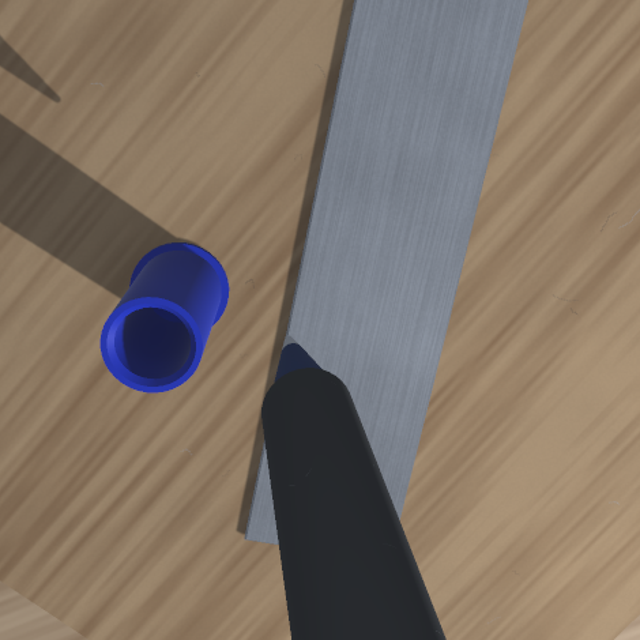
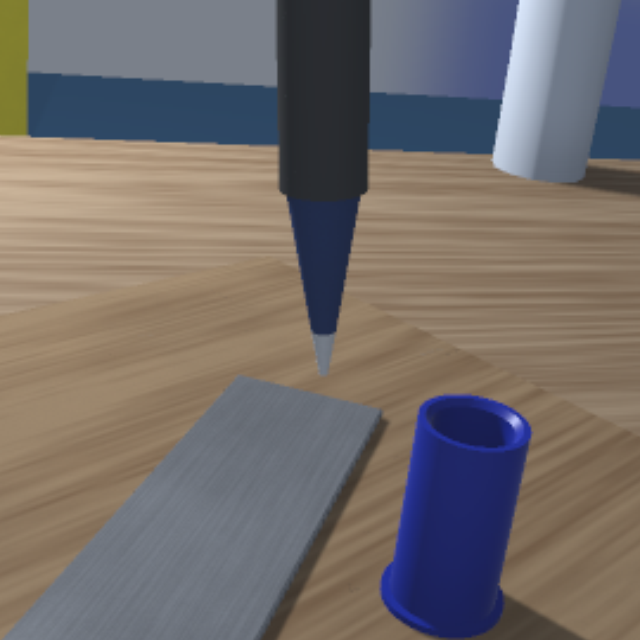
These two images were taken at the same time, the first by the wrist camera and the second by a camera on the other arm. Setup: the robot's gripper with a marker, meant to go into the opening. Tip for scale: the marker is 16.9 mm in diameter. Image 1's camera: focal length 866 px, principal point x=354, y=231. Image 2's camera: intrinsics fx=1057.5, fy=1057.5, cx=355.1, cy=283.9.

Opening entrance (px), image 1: x=151, y=345
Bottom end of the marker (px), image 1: x=288, y=338
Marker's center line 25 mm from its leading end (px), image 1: x=299, y=381
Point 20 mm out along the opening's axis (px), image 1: x=134, y=379
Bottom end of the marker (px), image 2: x=323, y=374
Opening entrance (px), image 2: x=474, y=421
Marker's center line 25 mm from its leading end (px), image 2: x=323, y=259
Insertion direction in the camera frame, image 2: [-0.13, 0.92, 0.37]
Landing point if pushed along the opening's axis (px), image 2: x=319, y=409
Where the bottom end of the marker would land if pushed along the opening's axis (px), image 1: x=289, y=327

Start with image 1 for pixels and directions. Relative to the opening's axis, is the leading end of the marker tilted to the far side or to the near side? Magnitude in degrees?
Far side, 2.6 degrees

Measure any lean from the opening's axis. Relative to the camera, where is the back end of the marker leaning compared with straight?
Toward the camera

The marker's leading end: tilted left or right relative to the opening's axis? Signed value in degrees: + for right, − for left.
-6.1

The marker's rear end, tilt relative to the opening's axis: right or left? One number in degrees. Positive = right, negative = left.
6.1

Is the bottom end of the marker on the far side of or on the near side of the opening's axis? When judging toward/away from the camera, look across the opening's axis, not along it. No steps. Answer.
Near side

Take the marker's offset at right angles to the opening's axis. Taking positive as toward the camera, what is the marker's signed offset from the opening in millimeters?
+13.8 mm
